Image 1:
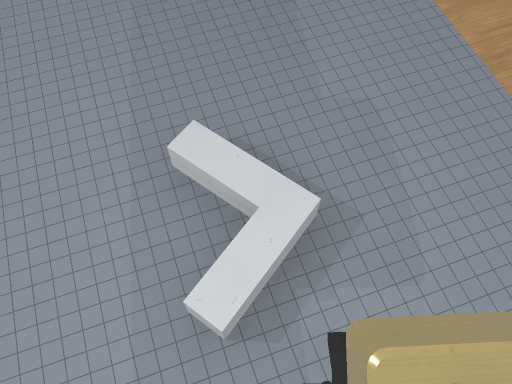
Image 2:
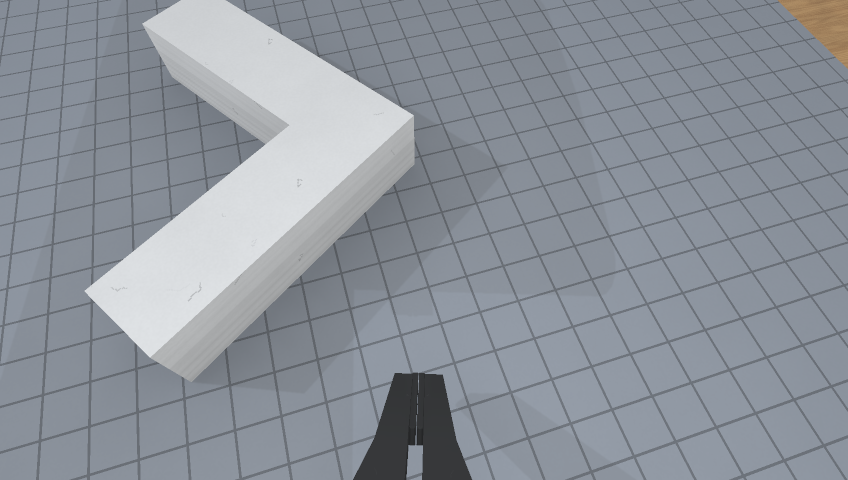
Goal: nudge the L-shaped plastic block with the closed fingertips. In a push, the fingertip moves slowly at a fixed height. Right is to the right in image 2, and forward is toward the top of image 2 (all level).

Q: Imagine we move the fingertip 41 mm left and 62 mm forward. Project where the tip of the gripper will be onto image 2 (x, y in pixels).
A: (289, 183)

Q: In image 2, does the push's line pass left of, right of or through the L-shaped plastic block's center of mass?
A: Through it

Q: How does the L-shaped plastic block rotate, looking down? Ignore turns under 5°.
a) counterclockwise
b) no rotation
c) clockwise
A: b

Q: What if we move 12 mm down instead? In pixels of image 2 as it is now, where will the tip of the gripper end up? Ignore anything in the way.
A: (418, 391)
